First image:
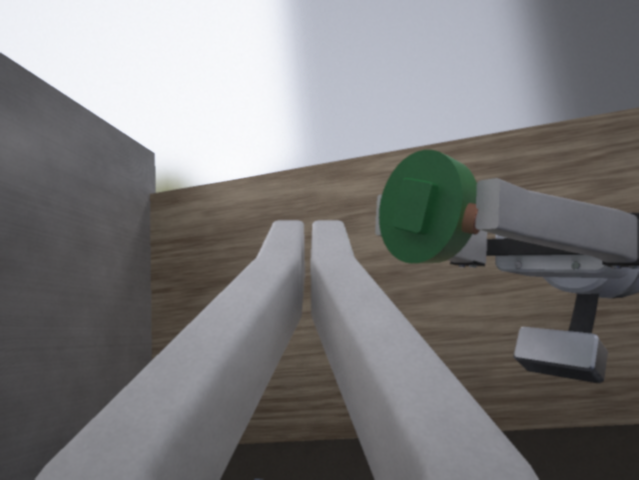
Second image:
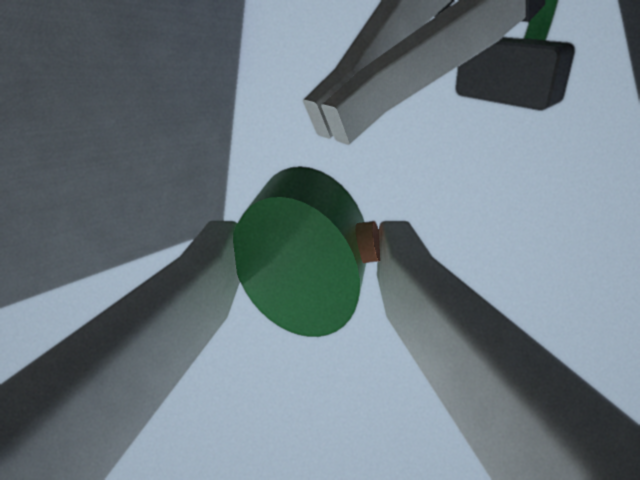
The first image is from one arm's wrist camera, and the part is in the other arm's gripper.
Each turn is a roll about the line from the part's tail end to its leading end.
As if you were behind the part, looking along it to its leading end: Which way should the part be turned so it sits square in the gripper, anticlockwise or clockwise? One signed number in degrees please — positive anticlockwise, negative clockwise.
-16
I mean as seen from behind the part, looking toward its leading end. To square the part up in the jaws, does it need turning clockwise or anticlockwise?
Clockwise
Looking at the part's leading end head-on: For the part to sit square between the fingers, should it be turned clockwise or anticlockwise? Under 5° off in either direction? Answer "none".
Anticlockwise
